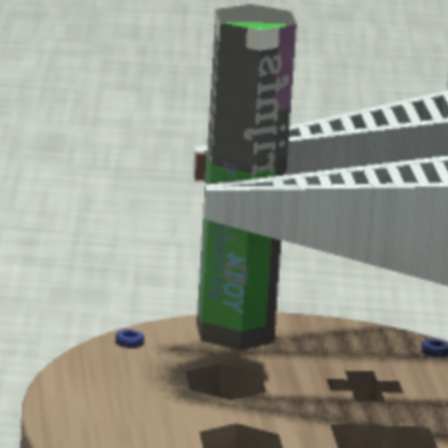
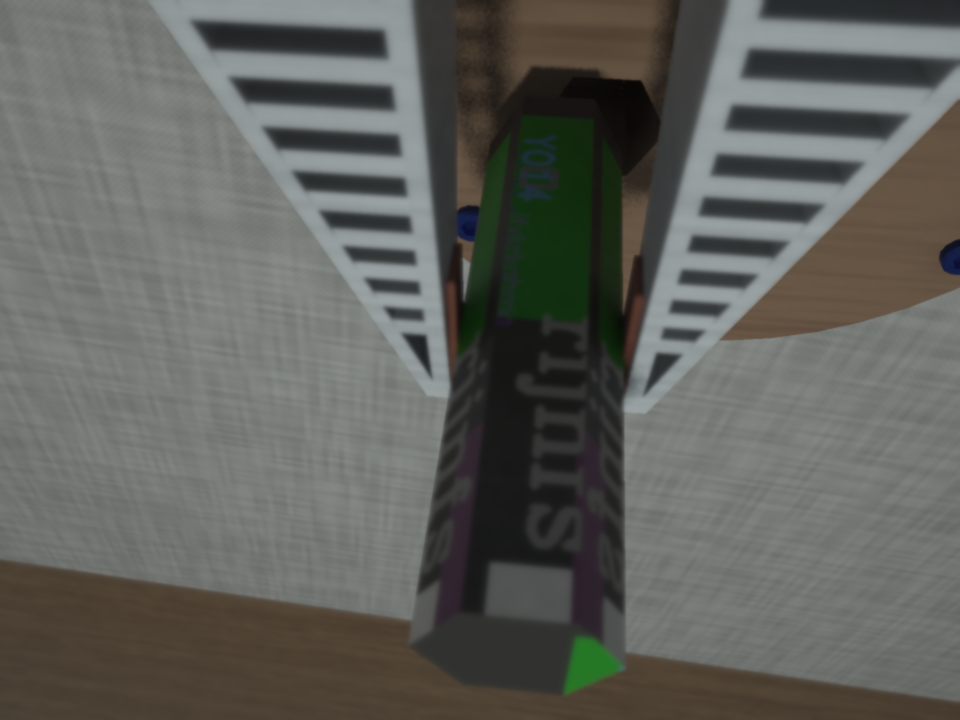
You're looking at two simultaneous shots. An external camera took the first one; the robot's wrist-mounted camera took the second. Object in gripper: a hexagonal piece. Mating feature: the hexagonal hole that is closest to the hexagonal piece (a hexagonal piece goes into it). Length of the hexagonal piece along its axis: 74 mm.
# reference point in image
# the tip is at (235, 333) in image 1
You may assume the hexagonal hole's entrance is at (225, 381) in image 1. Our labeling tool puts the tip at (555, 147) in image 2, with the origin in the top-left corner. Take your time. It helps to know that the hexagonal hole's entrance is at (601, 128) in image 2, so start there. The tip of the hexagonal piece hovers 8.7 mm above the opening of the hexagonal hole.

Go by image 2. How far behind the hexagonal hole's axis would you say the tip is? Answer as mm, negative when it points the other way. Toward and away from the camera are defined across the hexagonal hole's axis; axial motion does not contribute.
-3
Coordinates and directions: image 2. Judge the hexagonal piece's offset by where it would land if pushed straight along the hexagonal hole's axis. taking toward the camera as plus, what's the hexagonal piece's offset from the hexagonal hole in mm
+3 mm
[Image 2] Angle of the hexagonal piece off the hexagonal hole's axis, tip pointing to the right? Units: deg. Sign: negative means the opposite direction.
0.0
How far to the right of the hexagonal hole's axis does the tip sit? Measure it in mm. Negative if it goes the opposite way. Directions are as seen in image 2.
-7
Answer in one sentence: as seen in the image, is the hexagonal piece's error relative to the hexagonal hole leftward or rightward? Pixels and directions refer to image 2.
Its error is leftward.
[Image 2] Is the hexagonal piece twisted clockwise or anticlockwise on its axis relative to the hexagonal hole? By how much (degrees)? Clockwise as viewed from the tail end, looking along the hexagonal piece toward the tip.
0.0°
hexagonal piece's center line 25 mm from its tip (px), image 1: (242, 228)
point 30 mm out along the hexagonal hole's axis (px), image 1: (233, 255)
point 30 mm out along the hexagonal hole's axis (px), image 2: (598, 264)
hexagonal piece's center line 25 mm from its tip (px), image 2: (546, 268)
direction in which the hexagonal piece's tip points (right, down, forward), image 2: [0.10, -0.76, 0.64]
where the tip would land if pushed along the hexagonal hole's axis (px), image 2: (558, 113)
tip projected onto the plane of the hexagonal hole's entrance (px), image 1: (232, 369)
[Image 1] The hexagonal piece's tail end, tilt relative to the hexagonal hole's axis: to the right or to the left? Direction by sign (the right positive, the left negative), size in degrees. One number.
0.0
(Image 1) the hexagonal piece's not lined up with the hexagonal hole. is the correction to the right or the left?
to the left
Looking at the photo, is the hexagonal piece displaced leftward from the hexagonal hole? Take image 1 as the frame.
No
